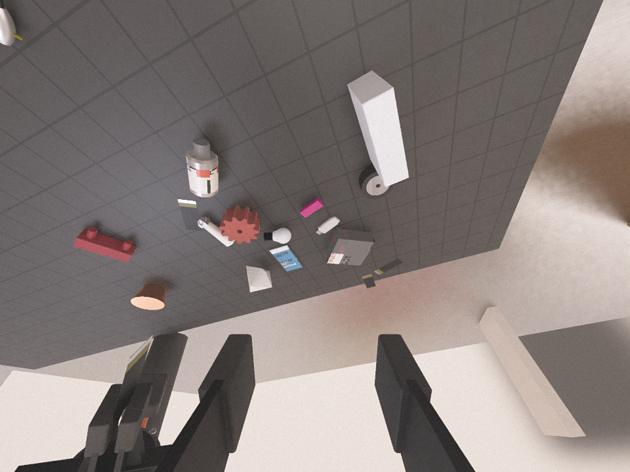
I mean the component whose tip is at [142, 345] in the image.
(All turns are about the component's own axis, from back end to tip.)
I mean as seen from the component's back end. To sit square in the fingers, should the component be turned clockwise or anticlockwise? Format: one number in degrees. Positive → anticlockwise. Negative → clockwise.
-16

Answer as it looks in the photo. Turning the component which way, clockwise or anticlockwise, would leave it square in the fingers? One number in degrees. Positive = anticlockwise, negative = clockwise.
16

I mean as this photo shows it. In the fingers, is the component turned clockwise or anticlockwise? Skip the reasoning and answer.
Clockwise
